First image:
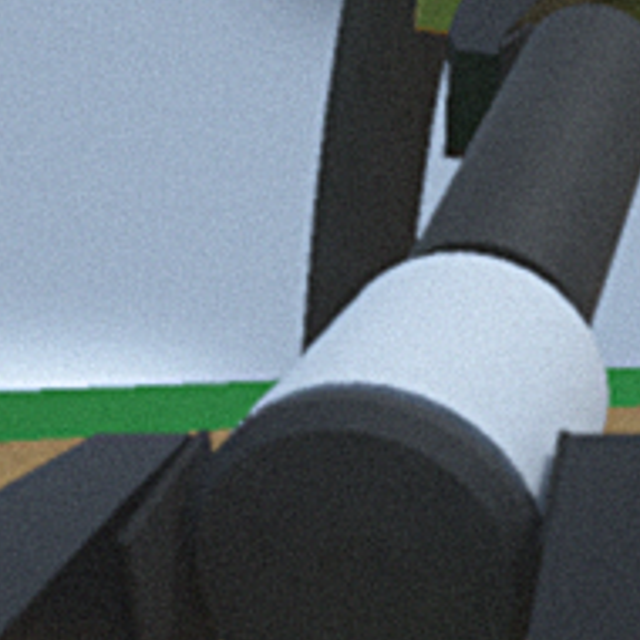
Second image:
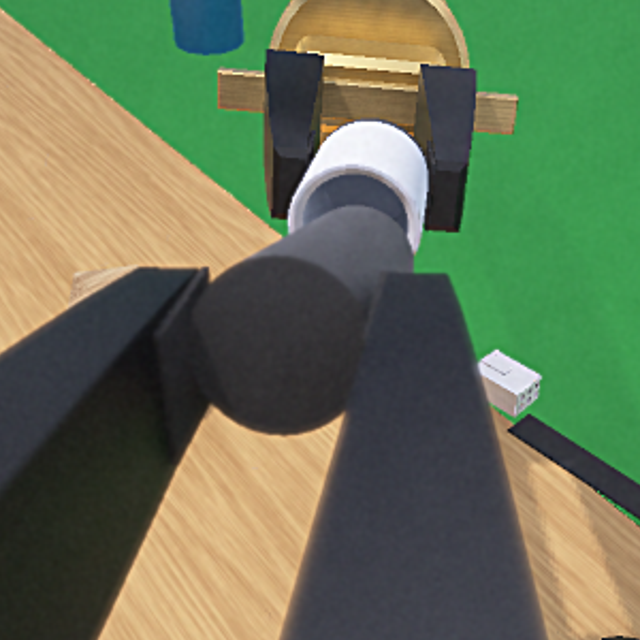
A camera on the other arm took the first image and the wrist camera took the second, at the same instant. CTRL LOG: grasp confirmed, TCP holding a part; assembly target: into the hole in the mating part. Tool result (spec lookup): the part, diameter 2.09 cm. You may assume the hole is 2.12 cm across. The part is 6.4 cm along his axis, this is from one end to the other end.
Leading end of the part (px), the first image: (484, 329)
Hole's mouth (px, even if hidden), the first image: (469, 388)
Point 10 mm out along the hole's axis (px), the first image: (491, 352)
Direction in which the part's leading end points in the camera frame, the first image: [-0.14, 0.62, -0.78]
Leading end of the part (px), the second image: (356, 263)
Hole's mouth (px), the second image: (354, 227)
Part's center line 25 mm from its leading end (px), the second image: (334, 287)
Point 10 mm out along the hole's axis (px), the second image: (348, 245)
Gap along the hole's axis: 17 mm
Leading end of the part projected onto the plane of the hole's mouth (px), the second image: (366, 230)
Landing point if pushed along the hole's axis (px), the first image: (445, 390)

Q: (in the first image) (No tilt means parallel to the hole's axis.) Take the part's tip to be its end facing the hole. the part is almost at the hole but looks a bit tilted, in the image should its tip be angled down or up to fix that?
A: its tip should be angled up.

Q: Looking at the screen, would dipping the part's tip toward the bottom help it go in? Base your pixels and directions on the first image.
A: No

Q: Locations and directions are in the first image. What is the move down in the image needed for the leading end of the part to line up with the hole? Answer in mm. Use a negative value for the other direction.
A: 0

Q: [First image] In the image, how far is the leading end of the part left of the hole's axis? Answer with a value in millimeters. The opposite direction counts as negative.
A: 2

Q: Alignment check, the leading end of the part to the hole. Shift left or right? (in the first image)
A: Right

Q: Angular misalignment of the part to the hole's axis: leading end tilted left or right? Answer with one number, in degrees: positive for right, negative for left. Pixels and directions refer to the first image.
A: -3

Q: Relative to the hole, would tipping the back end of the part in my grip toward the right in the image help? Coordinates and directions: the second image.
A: Yes

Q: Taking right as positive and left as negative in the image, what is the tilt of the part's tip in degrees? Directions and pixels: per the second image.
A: 5°
